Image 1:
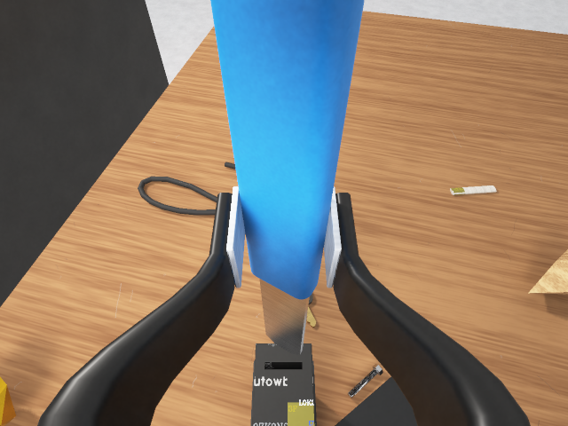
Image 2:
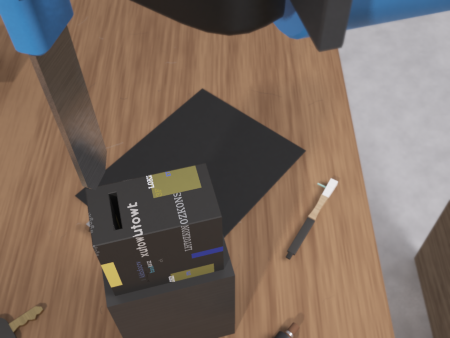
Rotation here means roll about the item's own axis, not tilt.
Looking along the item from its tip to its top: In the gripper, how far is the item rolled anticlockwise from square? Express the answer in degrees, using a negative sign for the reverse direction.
31

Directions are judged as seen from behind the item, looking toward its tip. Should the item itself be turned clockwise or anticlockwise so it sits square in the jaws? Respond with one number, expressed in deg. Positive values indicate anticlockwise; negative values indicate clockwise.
31

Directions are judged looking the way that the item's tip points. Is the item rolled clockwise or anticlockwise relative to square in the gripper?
clockwise

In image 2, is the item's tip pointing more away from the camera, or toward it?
away

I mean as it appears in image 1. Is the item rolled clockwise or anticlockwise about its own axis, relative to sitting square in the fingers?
clockwise
